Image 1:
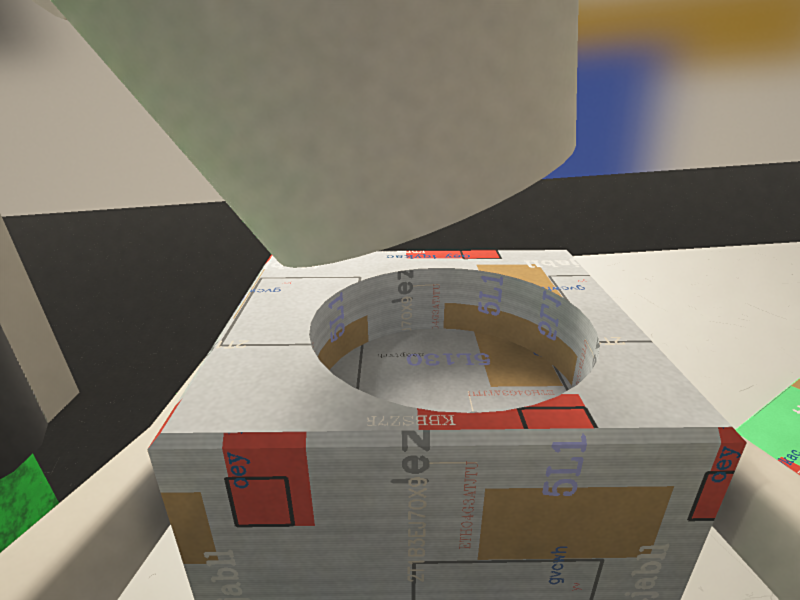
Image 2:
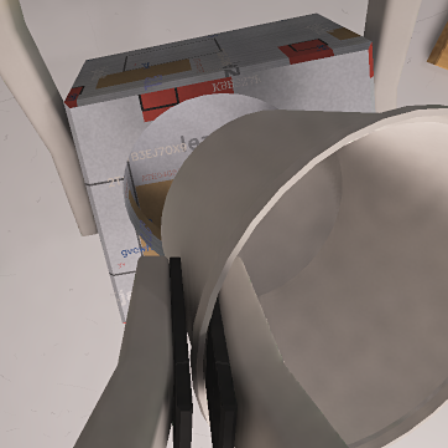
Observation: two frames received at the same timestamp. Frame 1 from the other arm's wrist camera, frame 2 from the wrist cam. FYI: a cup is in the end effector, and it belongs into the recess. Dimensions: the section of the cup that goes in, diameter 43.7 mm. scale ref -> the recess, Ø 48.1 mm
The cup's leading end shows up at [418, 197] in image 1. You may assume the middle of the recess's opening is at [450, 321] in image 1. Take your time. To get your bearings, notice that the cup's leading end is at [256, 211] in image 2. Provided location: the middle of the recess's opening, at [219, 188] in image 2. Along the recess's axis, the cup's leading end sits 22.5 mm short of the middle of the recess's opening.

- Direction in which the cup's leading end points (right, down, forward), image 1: [0.37, 0.86, 0.35]
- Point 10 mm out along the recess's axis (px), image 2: [224, 206]
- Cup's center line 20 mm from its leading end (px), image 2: [314, 256]
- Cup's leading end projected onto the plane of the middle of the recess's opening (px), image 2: [242, 171]
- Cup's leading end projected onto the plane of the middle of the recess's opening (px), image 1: [416, 331]
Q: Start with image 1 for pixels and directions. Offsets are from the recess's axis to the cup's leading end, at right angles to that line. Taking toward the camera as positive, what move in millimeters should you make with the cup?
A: -4.1 mm
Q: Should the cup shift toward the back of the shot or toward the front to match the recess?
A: Toward the back
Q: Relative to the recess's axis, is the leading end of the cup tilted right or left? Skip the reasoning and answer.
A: Right
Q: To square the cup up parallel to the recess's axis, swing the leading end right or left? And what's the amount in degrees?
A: 21.6° left
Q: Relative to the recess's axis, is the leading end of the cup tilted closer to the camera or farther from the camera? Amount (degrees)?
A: 2.4° closer
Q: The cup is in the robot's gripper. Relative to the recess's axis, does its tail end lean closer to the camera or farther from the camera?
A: Farther
